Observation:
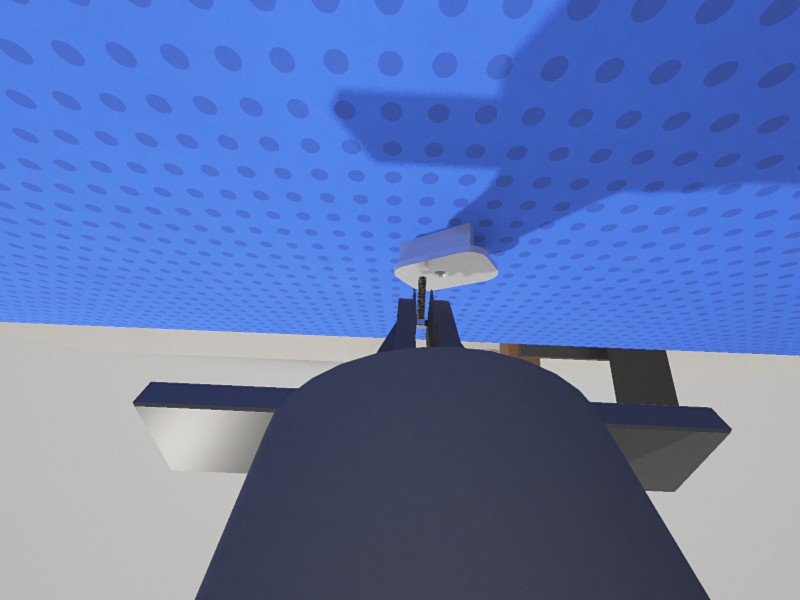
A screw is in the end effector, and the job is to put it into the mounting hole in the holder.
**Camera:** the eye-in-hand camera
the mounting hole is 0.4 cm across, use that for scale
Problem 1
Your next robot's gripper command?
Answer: Move the screw 6 mm right and 1 mm farther from the camera. Then push it straight in.

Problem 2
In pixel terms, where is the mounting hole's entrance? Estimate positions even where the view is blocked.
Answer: (440, 273)

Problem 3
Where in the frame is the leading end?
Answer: (422, 277)

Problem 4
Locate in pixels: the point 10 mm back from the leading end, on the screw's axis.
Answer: (421, 304)

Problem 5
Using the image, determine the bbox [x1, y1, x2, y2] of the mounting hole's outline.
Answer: [434, 271, 446, 276]

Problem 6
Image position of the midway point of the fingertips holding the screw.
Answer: (420, 313)

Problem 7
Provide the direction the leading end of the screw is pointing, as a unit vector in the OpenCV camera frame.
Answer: [0.07, -0.94, 0.33]

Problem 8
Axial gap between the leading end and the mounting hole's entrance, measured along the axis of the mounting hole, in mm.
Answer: 2 mm

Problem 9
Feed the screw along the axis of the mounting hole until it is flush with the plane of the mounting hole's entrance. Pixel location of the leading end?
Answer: (422, 272)
